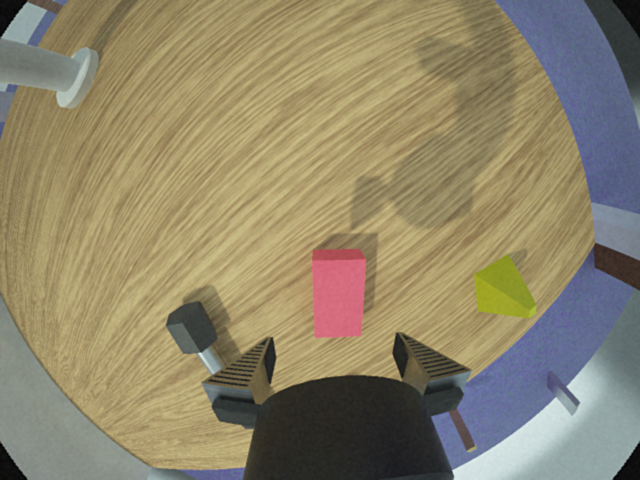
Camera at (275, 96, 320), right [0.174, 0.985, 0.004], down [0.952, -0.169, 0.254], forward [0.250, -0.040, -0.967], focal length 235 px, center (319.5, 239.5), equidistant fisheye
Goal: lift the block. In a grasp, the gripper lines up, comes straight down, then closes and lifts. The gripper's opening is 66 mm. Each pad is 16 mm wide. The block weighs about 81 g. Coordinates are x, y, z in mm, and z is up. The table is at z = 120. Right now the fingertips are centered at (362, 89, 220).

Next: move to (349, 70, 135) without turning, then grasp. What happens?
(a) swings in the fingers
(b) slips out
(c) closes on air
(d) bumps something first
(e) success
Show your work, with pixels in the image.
Open fingertips: (266, 273) and (343, 271)
Their height above the table: 15 mm
Way in: a finger hits the block at (346, 286).
Answer: d
